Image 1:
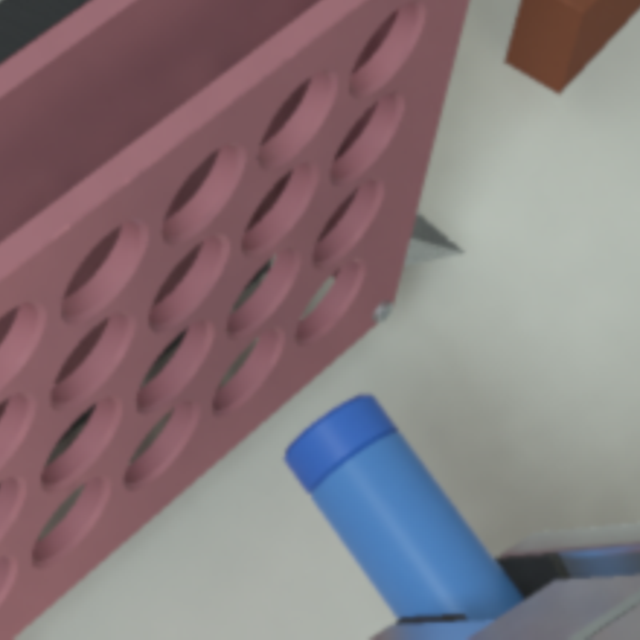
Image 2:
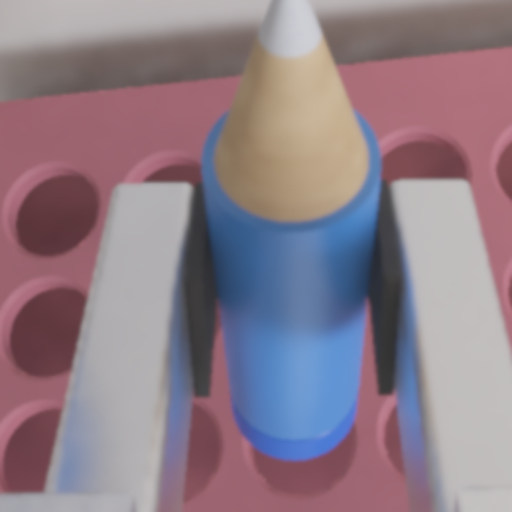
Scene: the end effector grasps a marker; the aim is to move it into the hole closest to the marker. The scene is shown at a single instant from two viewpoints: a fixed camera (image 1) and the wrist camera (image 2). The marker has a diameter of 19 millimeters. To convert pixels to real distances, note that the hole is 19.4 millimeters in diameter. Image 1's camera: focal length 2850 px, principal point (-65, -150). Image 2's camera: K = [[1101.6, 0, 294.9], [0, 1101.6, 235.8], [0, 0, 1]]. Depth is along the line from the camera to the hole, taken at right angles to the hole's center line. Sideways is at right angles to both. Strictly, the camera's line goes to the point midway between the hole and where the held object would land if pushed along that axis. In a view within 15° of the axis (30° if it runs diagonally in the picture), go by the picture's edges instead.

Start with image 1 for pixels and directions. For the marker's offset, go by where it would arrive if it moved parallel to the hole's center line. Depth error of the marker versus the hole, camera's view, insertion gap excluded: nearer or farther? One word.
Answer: nearer
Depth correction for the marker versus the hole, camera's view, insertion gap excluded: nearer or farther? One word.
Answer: farther
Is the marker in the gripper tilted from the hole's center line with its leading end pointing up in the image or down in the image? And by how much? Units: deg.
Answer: 15° up
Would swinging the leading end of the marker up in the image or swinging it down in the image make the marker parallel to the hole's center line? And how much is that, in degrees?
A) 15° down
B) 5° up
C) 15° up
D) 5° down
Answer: A
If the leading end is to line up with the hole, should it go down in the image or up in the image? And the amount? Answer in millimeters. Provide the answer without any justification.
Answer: 4.2 mm up
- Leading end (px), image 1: (325, 423)
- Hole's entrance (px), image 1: (189, 283)
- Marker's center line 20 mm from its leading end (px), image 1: (396, 521)
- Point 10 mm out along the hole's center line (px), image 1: (231, 317)
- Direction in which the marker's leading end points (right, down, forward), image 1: [-0.54, -0.74, 0.39]
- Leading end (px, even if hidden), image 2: (294, 403)
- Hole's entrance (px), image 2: (299, 440)
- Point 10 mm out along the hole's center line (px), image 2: (290, 431)
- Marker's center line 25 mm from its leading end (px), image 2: (293, 324)
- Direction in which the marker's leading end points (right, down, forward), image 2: [0.00, 0.55, 0.84]
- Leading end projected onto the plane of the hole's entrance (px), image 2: (326, 438)
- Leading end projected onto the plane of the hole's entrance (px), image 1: (170, 298)
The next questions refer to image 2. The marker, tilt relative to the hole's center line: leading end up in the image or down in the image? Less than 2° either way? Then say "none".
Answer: Down
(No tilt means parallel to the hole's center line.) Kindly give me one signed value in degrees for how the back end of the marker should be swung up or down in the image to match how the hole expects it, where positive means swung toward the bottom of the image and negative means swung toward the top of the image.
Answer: +14°
